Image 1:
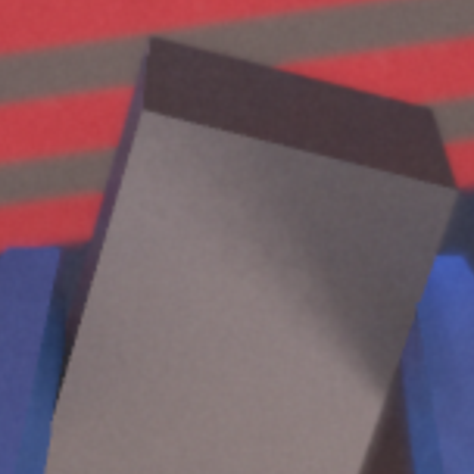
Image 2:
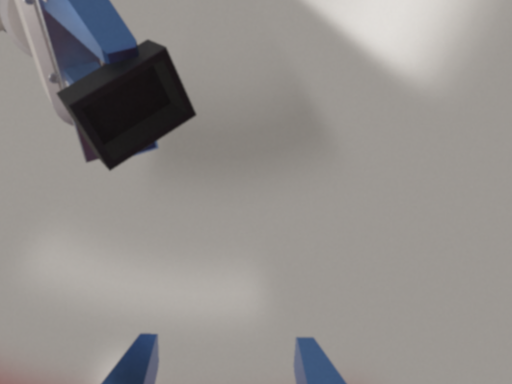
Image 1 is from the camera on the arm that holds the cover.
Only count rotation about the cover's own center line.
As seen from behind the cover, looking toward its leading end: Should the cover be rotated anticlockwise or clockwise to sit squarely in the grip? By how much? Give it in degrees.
Anticlockwise, 15°
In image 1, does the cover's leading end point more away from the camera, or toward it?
Away
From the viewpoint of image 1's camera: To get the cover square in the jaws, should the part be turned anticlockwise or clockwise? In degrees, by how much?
Anticlockwise, 15°
